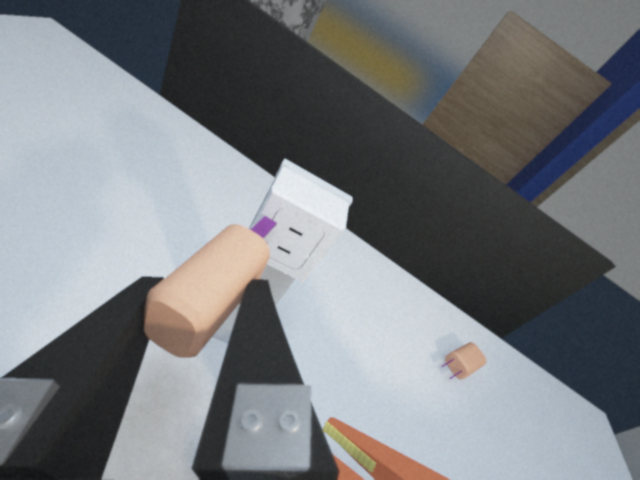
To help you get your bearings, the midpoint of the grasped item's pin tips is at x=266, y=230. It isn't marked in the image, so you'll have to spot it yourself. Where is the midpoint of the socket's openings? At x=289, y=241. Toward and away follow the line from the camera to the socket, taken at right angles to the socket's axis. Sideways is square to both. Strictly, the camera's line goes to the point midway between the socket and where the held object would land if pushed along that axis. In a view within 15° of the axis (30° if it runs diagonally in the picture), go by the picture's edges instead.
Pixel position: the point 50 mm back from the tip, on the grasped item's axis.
x=196, y=302

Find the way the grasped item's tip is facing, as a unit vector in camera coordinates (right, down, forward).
[0.33, -0.50, 0.80]

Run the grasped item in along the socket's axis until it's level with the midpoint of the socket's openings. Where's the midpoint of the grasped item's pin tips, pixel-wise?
x=267, y=227

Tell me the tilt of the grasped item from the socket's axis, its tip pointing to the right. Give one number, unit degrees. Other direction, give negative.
+13

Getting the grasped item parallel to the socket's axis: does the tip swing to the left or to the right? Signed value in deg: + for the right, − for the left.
-13

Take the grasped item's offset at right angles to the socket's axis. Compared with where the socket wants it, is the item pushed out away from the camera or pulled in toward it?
Pulled in

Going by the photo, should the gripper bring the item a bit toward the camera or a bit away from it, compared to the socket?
A bit away from the camera, 2.4 mm.

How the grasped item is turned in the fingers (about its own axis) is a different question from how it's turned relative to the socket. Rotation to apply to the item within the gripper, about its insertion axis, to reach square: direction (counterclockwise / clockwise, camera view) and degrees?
counterclockwise, 24°

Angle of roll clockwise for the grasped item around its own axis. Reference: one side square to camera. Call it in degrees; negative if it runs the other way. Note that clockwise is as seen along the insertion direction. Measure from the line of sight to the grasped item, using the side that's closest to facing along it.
-15

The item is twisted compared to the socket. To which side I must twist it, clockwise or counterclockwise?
Clockwise

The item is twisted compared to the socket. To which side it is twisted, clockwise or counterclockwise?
Counterclockwise
